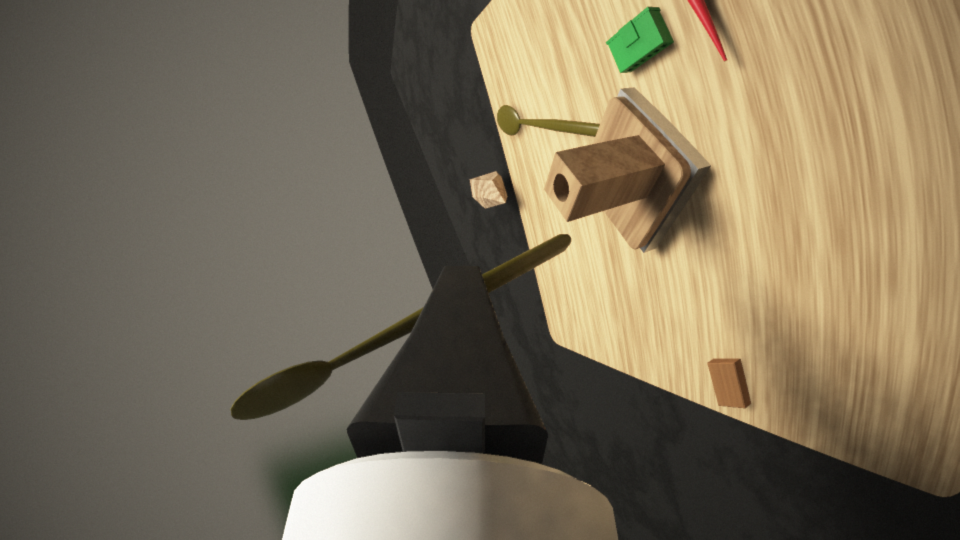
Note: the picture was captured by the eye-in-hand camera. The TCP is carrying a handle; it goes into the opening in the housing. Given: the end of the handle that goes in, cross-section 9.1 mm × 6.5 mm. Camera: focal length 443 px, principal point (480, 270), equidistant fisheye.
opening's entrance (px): (561, 187)
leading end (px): (568, 239)
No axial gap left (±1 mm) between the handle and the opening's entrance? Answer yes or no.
no
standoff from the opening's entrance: 12 mm
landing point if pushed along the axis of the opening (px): (590, 231)
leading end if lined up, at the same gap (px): (538, 193)
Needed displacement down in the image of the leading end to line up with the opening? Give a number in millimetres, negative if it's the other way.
-23
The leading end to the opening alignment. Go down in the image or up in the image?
up
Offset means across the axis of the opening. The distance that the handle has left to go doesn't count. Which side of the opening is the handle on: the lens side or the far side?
the lens side
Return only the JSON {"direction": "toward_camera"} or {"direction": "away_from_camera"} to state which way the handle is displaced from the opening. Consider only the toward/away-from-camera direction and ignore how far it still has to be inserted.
{"direction": "toward_camera"}
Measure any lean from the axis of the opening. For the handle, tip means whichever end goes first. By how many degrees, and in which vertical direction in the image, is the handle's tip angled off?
8.0° up
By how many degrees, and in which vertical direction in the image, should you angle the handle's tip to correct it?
8.0° down
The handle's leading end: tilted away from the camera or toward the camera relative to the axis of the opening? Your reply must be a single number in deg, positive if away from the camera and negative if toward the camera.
3.6
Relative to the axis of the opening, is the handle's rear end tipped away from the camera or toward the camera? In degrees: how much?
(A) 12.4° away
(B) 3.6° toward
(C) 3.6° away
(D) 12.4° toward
B
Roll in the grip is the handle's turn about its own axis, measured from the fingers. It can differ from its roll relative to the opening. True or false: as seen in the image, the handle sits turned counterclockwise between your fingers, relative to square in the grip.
False
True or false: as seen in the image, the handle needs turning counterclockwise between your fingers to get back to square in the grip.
True
